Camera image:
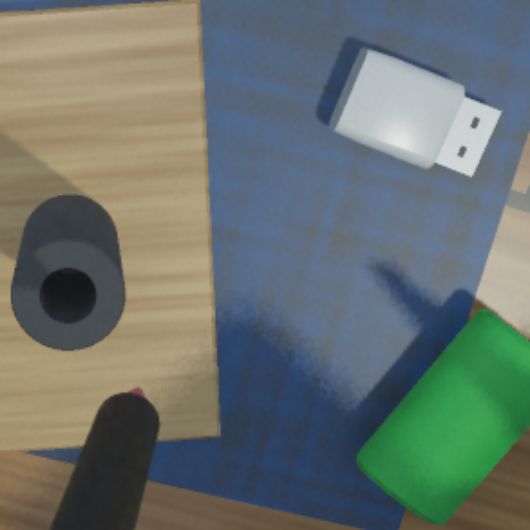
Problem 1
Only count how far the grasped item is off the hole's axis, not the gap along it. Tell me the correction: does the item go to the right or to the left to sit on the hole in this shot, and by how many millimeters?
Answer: To the left, 10.8 millimeters
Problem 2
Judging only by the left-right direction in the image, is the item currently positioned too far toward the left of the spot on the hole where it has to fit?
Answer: No
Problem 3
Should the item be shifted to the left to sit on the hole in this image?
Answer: Yes
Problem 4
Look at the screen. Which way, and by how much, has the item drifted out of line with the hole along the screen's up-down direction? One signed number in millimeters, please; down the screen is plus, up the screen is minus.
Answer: +7.8 mm
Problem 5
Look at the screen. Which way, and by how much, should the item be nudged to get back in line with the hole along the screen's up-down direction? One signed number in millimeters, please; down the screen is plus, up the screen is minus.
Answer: -7.8 mm
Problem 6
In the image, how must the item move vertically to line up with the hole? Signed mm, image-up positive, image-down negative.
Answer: +7.8 mm
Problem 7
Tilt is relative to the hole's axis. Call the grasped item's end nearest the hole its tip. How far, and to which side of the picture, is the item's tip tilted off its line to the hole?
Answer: 7.6° to the right
